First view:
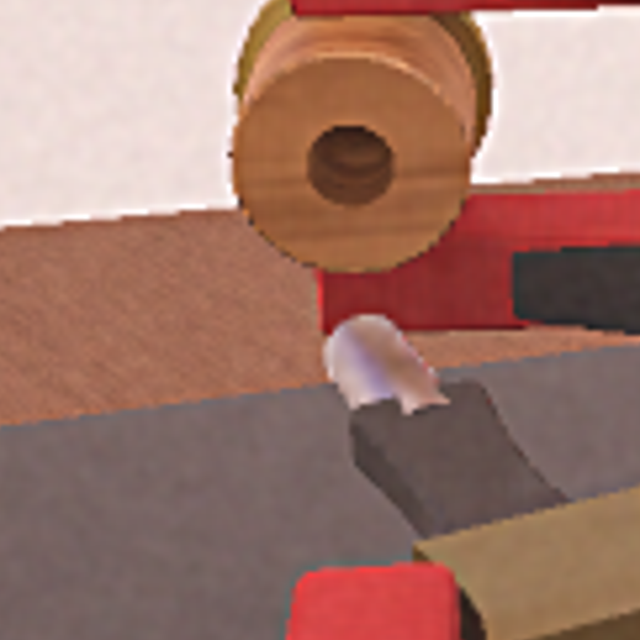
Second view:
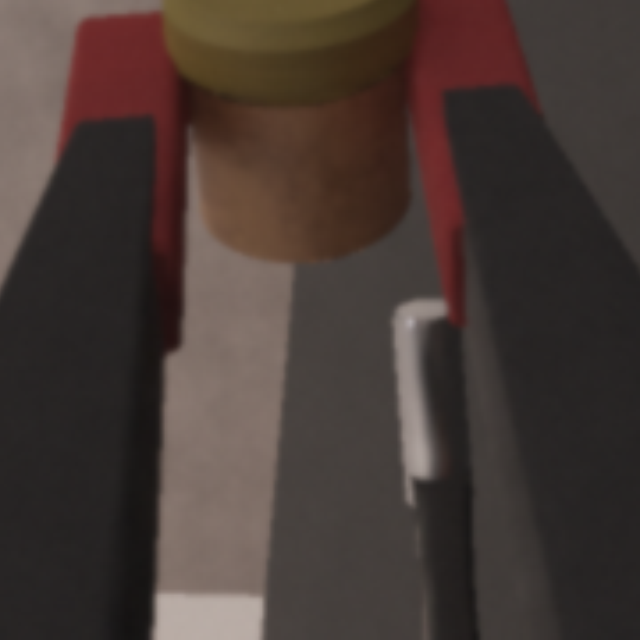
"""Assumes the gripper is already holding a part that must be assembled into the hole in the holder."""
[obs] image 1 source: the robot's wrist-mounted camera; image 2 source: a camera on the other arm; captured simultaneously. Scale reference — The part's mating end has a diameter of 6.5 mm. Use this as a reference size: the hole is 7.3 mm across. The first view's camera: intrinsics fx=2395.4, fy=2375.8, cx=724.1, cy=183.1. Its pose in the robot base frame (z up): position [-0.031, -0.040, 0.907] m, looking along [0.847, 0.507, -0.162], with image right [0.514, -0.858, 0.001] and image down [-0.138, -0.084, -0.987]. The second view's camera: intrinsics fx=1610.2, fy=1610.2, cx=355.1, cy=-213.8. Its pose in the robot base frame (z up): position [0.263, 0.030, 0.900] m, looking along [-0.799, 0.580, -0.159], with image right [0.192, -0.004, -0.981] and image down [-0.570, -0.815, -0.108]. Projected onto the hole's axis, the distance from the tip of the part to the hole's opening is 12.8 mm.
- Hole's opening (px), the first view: [350, 166]
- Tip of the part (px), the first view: [361, 349]
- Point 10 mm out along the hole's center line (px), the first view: [342, 211]
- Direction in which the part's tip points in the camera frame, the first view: [-0.42, -0.32, 0.85]
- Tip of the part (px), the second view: [426, 309]
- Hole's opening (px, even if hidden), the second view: [306, 200]
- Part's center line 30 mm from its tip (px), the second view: [450, 621]
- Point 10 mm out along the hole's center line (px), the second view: [312, 289]
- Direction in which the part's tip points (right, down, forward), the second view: [-0.08, -1.00, 0.01]
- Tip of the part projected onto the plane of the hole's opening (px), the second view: [420, 195]
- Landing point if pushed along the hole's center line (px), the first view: [370, 284]
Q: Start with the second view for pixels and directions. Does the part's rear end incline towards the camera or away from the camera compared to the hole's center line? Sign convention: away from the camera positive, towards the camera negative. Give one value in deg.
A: -20
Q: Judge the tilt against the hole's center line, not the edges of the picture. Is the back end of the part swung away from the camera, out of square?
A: No
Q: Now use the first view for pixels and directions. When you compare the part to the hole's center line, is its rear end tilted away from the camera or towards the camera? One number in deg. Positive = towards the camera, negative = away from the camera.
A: 5
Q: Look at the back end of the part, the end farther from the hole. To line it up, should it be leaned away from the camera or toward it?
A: Away
